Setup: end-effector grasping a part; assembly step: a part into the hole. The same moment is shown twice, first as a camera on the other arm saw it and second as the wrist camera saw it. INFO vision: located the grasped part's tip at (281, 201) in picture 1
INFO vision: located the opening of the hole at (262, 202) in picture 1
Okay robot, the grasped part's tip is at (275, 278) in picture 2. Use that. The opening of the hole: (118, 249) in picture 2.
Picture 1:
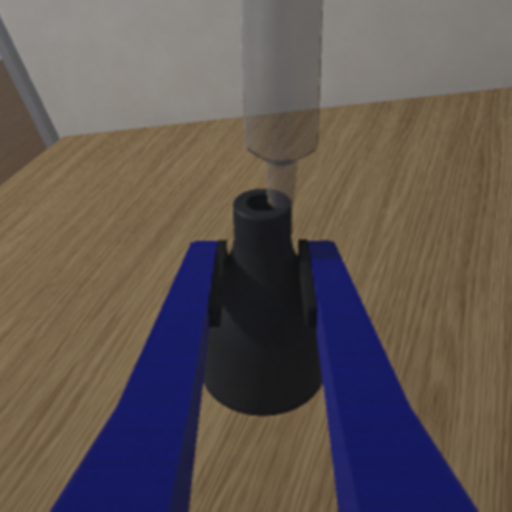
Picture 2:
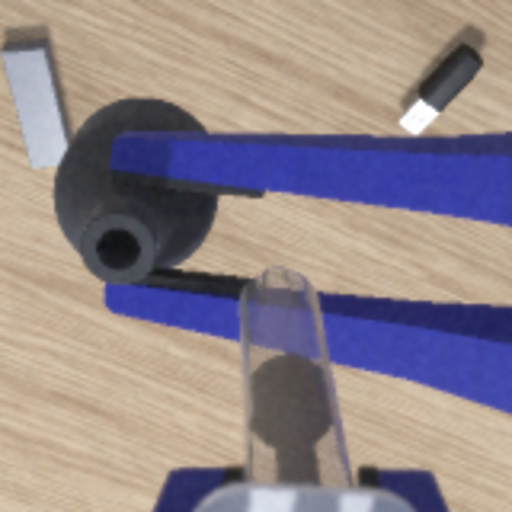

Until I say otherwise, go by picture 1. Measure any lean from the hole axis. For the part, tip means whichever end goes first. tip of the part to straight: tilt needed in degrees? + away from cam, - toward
-2°
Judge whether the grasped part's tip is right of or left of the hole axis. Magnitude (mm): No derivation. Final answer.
Right, 3.8 mm
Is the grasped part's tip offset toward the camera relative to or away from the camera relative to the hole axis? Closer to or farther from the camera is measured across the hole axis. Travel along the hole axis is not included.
Toward
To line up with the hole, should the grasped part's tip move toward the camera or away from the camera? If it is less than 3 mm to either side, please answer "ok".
Away
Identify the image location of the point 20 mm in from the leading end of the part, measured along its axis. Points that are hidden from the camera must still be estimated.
(281, 98)
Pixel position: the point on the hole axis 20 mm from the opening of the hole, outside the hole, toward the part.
(262, 123)
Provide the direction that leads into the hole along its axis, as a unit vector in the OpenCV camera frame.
[0.00, 0.91, 0.42]
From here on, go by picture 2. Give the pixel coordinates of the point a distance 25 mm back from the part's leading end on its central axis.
(282, 339)
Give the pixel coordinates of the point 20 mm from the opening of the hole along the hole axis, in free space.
(105, 289)
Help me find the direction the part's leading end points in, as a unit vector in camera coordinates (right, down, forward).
[-0.05, -0.35, 0.94]
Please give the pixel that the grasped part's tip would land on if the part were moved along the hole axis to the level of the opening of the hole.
(274, 244)
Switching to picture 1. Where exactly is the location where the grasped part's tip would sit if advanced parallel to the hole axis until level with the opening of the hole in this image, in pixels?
(280, 277)
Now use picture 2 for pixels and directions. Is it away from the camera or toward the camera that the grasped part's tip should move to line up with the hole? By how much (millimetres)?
Away, 5.4 mm
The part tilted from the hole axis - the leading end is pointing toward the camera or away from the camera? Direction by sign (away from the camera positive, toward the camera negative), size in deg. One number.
0
